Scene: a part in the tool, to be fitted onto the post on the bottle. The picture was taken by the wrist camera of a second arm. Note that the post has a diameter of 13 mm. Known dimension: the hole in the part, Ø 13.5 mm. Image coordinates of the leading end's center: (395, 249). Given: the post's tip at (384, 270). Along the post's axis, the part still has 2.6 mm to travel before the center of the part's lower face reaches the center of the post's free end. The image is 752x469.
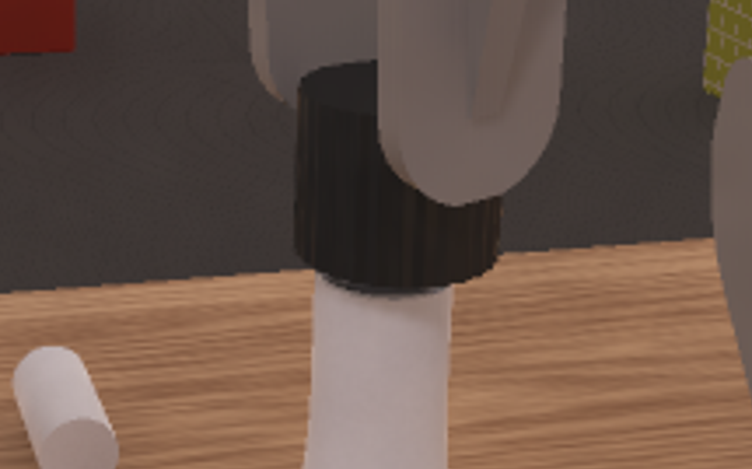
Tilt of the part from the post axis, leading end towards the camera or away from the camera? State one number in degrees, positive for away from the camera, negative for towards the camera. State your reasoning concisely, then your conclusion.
If it were straight, the part would be seen about 69° from end-on
It's seen about 69° from end-on
Its upper end leans 69 - 69 = 0°
=> 0
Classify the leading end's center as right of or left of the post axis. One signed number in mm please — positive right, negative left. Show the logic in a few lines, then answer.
Leading end at (395, 249), post at (384, 270)
Gap along the axis ≈ 2.6 mm
Pushed straight on, it lands at (394, 276)
Its miss has a component of 10.7 px right
Scale that way ≈ 10.74 px/mm
Offset = 10.7 / 10.74 = 1.0 mm
=> 1.0
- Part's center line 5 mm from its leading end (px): (397, 198)
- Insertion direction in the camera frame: [-0.02, 0.97, 0.23]
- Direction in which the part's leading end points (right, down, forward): [-0.02, 0.97, 0.23]
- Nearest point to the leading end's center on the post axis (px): (385, 244)
